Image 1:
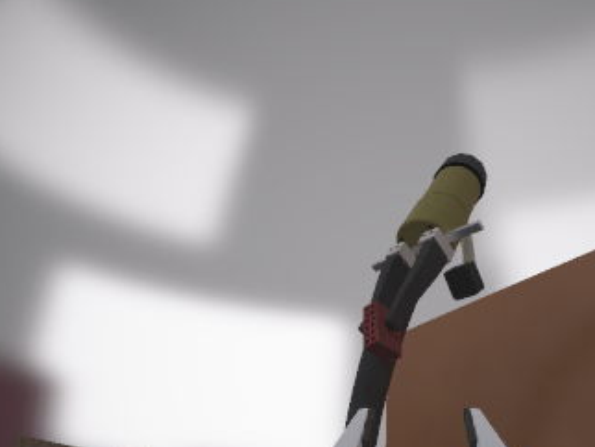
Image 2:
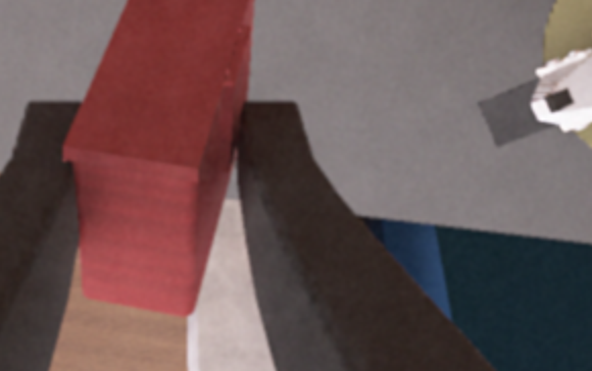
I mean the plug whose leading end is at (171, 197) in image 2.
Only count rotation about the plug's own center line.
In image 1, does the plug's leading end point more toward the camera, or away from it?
toward
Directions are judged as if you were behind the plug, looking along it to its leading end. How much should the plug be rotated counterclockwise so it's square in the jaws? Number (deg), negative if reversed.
+13.4
